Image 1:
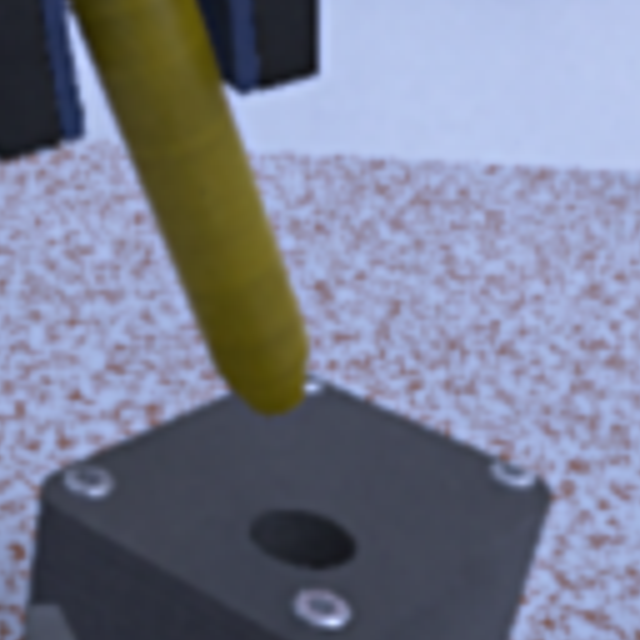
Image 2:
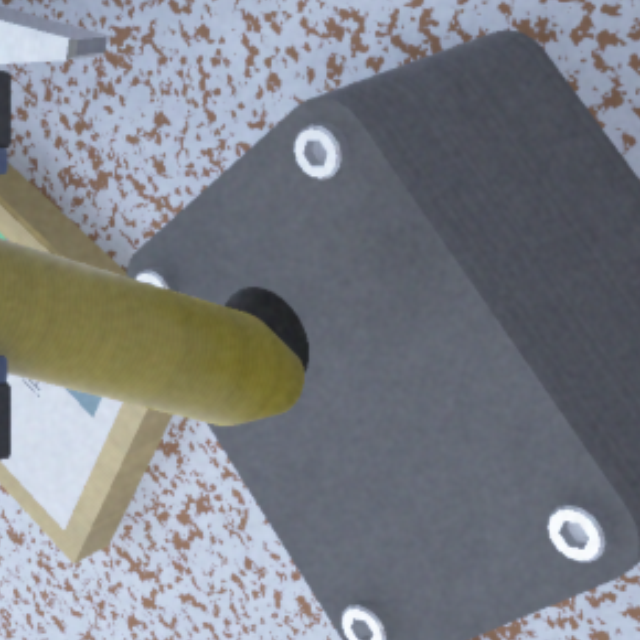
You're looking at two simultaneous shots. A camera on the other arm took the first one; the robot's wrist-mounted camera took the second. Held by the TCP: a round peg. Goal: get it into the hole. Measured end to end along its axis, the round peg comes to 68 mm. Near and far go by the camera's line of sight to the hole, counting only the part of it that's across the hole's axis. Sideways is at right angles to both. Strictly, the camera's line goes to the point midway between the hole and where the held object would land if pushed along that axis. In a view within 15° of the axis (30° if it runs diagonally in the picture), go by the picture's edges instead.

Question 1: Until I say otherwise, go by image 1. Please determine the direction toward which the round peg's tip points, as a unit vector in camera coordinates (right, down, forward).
[0.33, 0.75, 0.57]
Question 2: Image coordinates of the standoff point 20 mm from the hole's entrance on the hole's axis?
(336, 380)
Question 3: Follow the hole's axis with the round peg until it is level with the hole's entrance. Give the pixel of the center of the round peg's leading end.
(260, 485)
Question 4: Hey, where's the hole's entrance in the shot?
(302, 538)
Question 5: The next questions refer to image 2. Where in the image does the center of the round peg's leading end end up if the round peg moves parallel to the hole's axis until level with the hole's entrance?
(349, 345)
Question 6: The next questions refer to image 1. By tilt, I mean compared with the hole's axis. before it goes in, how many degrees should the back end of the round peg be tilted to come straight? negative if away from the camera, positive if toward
-17.9°
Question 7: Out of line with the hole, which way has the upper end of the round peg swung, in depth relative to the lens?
Toward the lens
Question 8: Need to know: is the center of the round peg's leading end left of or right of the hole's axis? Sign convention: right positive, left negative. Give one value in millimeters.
-6
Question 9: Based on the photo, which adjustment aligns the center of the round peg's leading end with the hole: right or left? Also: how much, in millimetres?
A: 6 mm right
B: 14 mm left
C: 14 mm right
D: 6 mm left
A
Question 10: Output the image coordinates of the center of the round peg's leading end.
(277, 396)
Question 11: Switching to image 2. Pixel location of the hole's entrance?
(264, 339)
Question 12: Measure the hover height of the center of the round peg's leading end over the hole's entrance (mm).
12
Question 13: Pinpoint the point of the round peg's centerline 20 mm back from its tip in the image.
(138, 343)
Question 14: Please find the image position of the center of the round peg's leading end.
(277, 381)
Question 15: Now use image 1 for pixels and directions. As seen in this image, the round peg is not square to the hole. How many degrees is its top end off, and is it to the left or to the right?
23.8 degrees, to the left
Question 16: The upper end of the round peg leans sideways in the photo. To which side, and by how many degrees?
Left, 23.8°
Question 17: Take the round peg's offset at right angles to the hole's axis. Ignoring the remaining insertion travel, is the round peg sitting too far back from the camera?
Yes.
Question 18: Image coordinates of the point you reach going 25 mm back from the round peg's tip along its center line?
(213, 222)
